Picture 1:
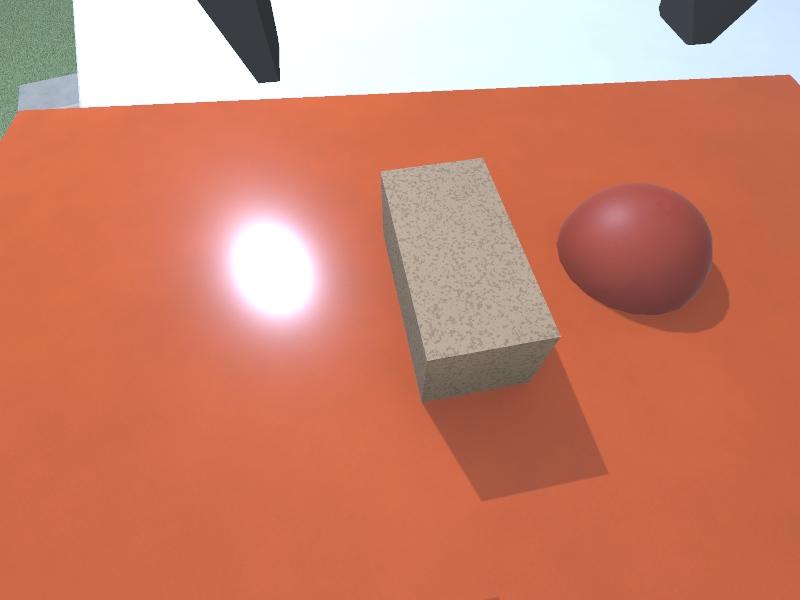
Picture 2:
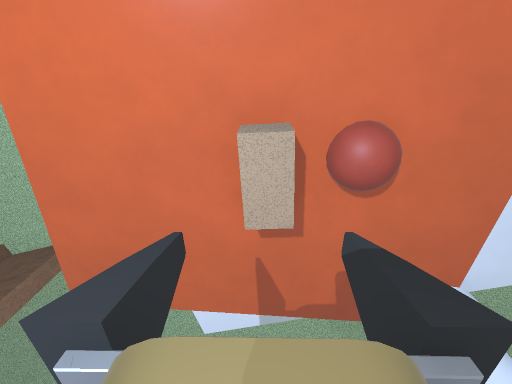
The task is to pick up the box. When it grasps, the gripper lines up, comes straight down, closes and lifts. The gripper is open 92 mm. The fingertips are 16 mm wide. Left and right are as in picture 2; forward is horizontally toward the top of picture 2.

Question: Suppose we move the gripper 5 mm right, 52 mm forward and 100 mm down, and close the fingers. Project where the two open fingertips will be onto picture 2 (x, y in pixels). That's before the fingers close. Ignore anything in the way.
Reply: (216, 123) and (322, 122)

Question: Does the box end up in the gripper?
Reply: Yes.
